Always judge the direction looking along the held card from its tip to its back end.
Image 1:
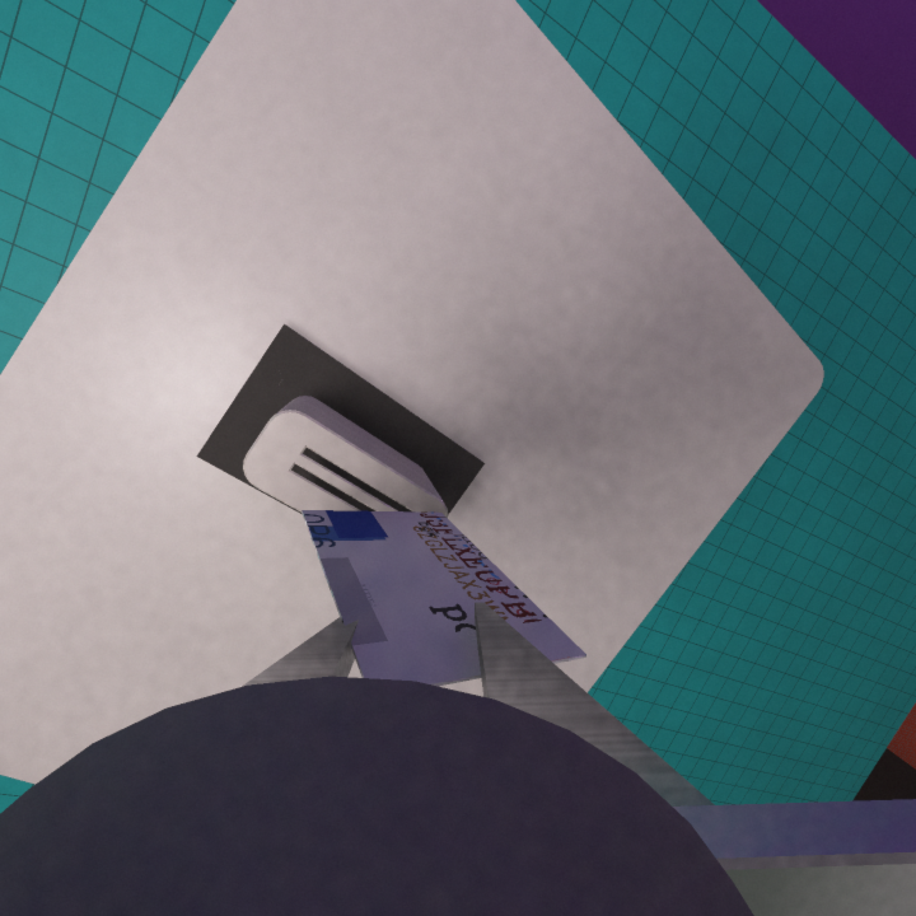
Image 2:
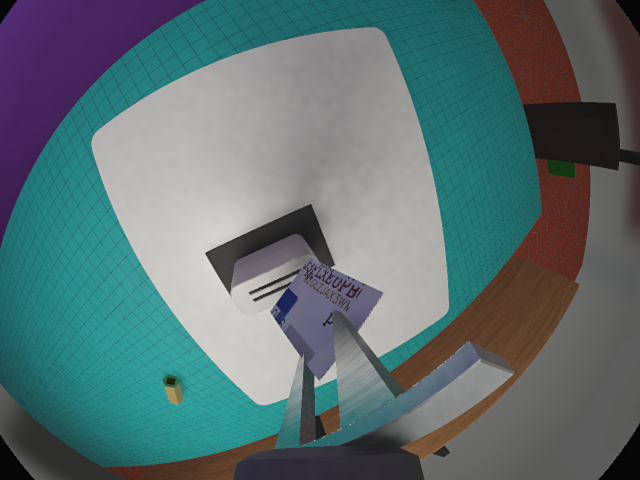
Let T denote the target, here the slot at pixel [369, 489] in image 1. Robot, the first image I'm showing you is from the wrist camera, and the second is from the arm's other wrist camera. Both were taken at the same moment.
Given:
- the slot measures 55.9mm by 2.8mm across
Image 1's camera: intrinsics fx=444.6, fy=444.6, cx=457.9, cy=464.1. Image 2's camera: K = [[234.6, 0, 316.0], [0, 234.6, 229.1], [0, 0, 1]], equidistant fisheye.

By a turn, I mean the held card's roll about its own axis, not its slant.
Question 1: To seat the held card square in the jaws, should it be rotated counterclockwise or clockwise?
clockwise
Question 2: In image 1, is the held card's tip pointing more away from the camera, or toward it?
away
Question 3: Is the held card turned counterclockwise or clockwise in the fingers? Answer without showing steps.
counterclockwise
